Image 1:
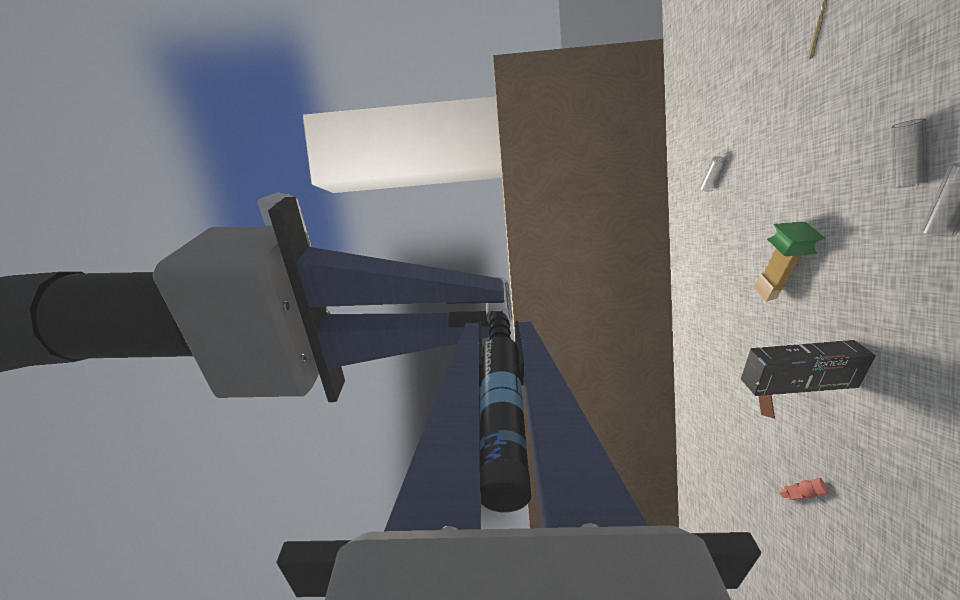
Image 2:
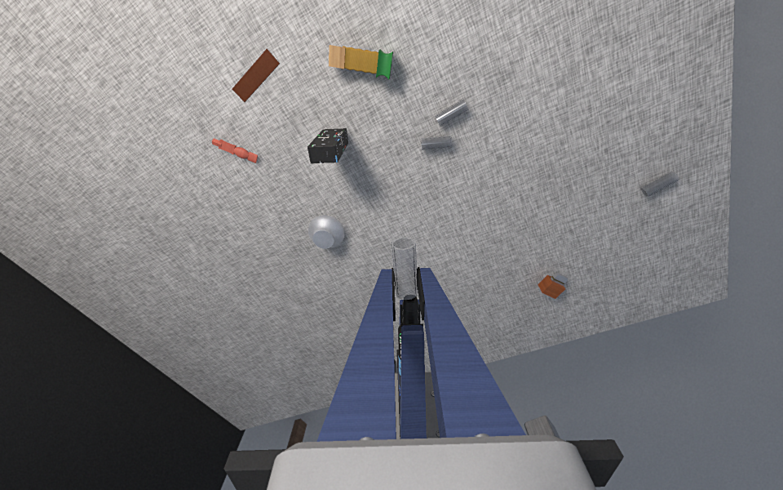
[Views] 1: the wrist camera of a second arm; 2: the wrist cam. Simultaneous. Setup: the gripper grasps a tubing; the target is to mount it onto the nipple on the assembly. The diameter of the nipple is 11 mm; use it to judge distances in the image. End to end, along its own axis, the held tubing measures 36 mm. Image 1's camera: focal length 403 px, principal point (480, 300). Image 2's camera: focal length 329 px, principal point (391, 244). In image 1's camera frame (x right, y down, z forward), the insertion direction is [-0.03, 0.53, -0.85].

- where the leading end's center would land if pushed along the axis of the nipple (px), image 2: (406, 298)
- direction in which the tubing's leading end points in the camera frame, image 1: [-0.01, 0.49, -0.87]
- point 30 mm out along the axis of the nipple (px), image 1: (498, 289)
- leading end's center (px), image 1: (499, 317)
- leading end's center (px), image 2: (406, 292)
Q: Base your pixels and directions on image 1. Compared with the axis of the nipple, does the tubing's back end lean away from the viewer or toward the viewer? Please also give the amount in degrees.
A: 2.9 degrees away
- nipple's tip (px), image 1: (499, 318)
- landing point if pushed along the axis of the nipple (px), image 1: (499, 322)
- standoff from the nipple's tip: 4.7 mm
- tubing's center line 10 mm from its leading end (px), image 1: (498, 307)
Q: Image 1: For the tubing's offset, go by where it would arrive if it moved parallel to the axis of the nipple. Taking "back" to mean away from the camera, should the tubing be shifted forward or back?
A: forward
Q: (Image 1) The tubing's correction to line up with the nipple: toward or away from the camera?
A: Toward
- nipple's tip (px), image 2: (410, 298)
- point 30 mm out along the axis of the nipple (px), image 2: (410, 258)
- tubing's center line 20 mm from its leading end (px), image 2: (405, 266)
